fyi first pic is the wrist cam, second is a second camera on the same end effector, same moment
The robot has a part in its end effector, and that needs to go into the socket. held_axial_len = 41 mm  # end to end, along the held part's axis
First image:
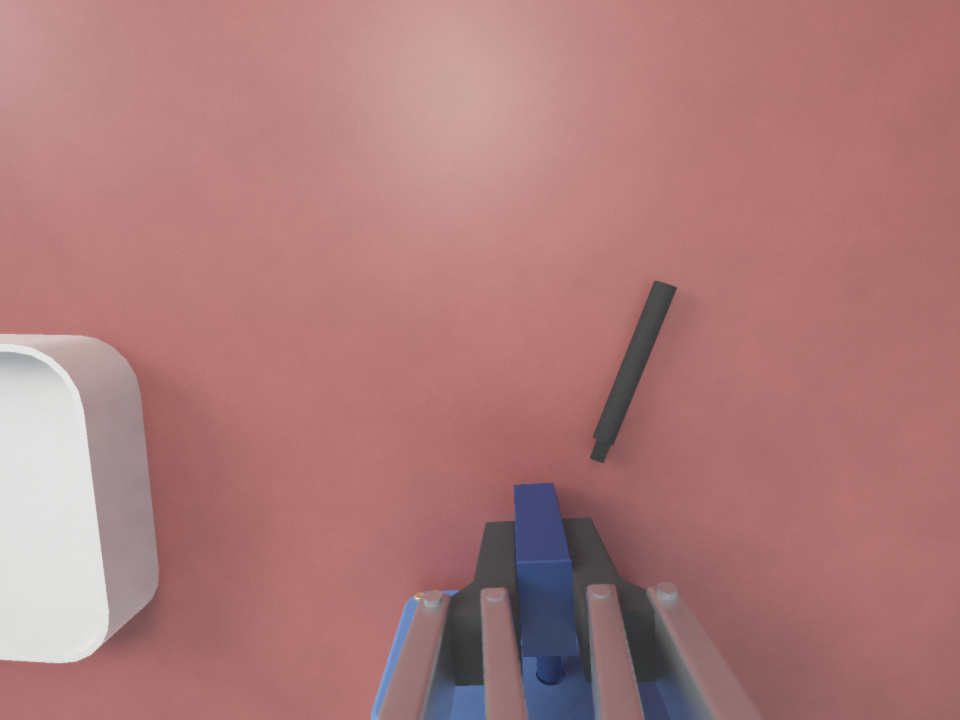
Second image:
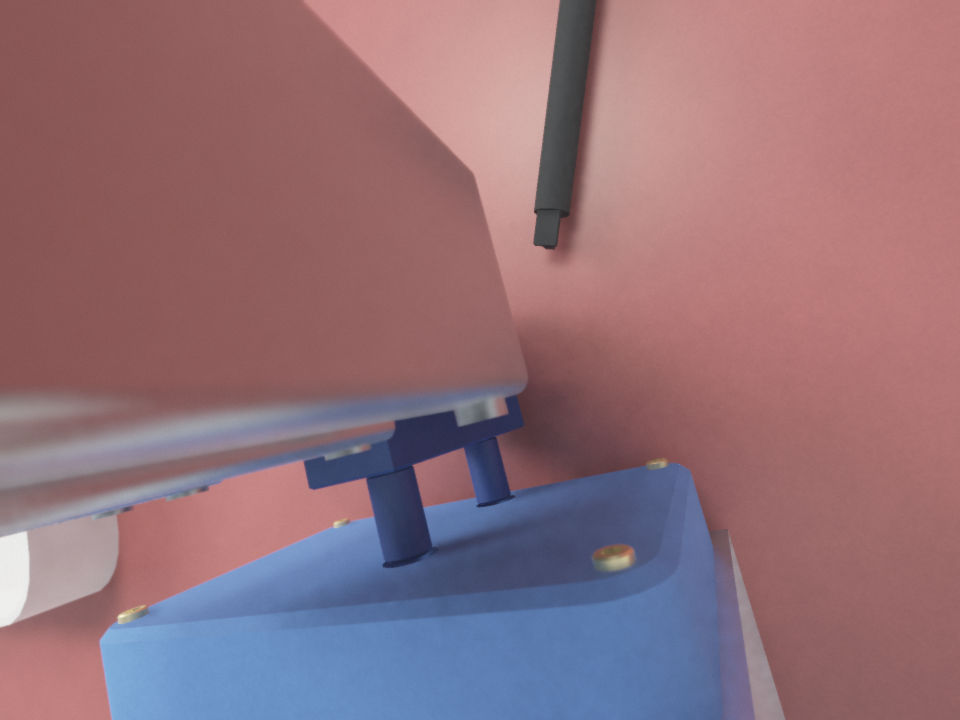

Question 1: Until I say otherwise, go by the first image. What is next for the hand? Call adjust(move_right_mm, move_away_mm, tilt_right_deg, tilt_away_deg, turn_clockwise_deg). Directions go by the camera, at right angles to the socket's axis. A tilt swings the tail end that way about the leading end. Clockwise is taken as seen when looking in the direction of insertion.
adjust(0.2, 0.1, 0, 0, 0)
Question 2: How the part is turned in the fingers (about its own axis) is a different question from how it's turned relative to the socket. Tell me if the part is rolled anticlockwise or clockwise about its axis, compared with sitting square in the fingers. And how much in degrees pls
0°
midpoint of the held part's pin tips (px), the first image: [545, 634]
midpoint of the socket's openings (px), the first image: [546, 634]
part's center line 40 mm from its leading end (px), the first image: [538, 519]
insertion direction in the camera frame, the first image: [0.08, 0.98, 0.16]
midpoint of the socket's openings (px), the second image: [460, 524]
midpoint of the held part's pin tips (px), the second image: [459, 523]
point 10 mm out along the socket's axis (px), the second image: [446, 468]
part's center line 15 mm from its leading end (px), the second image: [438, 440]
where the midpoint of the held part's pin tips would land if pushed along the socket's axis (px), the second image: [459, 524]
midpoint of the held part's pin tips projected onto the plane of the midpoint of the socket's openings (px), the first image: [545, 635]
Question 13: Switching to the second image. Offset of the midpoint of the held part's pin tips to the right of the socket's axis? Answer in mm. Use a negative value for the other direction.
0
